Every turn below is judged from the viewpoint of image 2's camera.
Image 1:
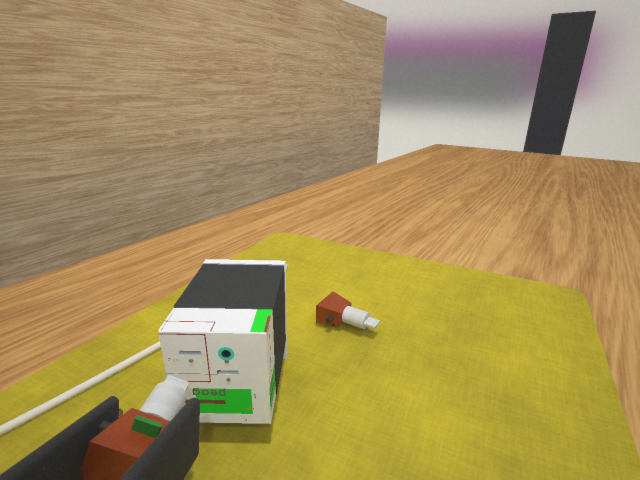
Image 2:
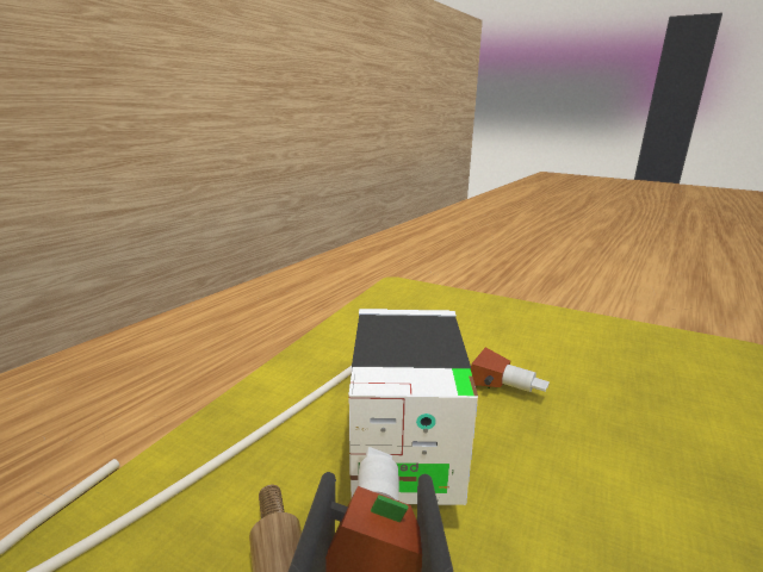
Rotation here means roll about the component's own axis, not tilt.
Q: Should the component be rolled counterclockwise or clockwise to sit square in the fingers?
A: counterclockwise

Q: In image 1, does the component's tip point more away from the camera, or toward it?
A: away
